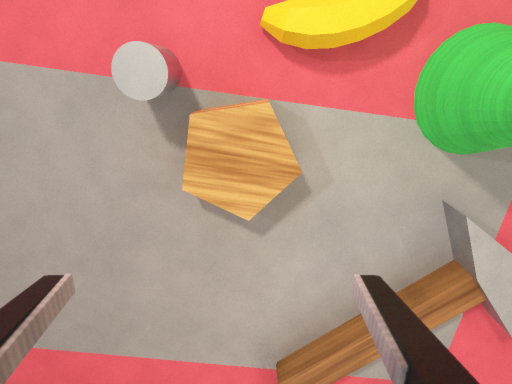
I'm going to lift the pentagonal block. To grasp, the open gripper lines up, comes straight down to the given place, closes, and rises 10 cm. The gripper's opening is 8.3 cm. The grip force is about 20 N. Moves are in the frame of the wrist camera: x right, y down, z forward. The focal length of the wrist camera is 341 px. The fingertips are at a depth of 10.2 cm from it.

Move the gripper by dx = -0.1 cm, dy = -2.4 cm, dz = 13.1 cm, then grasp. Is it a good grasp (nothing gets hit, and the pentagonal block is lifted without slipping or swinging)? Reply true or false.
false

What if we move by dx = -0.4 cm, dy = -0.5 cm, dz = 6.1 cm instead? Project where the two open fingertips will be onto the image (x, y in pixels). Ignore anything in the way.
(133, 237) and (307, 238)

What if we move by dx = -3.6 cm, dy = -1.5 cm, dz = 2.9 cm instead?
(19, 224) and (236, 224)

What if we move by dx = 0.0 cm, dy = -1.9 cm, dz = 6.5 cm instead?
(145, 207) and (314, 208)

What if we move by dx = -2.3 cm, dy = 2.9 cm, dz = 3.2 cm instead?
(58, 335) and (270, 334)
